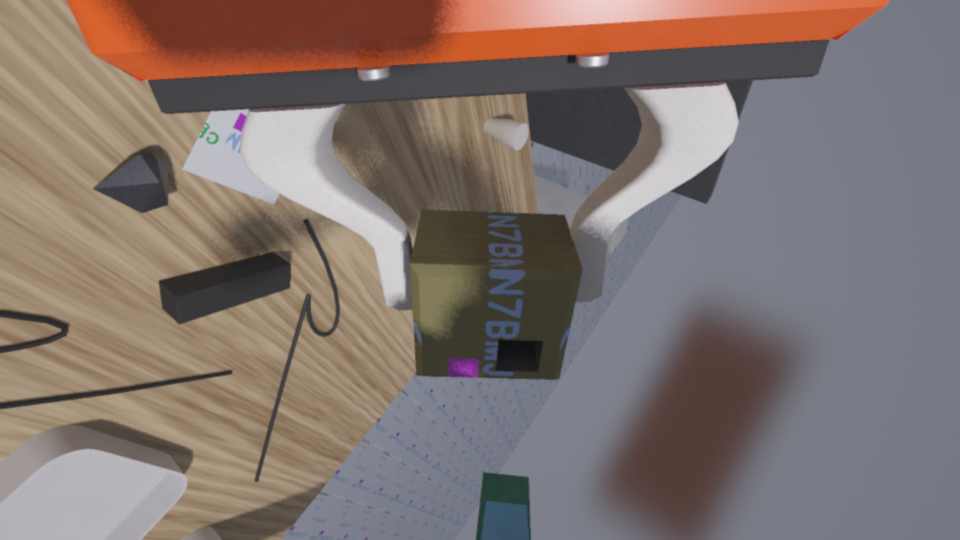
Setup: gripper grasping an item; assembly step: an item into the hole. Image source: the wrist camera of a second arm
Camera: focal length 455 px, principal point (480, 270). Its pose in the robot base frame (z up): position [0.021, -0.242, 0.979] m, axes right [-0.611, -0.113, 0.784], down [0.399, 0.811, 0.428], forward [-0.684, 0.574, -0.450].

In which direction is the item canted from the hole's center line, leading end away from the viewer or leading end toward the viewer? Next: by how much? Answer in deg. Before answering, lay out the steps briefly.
If it were straight, the item would be seen about 61° from end-on
It's seen about 40° from end-on
Its back end leans 61 - 40 = 21° toward the viewer, so its leading end points away from the viewer
Answer: away, 21°
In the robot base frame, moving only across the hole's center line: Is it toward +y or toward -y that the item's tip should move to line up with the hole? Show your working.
Move to the right ≈ 5.2 mm, along [-0.61, -0.20, 0.77]
Move away from the viewer ≈ -18.9 mm, along [-0.12, 0.98, 0.15]
y: 5.2 × -0.2 + -18.9 × 0.98 = -19.6 mm
Answer: -y
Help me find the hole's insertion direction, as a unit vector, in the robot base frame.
[-0.79, 0.00, -0.62]
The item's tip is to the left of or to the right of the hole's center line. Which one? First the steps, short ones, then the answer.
Leading end at (504, 492), hole at (518, 356)
Gap along the axis ≈ 20.6 mm
Pushed straight in, it lands at (500, 411)
Its miss has a component of 22.2 px to the left
Scale that way ≈ 4.25 px/mm
Offset = 22.2 / 4.25 = 5.2 mm
Answer: left
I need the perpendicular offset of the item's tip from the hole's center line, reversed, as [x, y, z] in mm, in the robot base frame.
[-0.9, -19.6, 1.1]
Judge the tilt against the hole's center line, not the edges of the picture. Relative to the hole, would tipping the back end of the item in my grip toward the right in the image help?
Yes
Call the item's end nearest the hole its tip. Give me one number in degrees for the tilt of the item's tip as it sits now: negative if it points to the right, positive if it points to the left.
-3°
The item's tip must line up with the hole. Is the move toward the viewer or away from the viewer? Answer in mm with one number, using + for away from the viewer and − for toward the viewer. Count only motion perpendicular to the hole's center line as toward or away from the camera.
-18.9
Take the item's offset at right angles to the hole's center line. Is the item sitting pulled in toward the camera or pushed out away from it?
Pushed out away from the camera, 18.9 mm.
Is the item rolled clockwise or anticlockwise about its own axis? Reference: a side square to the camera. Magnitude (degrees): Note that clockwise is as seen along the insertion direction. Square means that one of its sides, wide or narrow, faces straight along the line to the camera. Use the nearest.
clockwise, 2°
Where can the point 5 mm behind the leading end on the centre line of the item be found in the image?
(503, 510)
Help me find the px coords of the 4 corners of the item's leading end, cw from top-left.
(484, 472), (527, 476), (524, 512), (481, 508)
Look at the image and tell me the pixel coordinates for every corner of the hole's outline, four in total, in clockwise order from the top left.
(498, 339), (543, 340), (538, 371), (495, 370)
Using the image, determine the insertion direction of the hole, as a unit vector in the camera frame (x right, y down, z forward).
[0.00, -0.58, 0.82]
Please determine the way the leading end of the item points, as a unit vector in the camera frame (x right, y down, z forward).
[0.08, -0.25, 0.97]
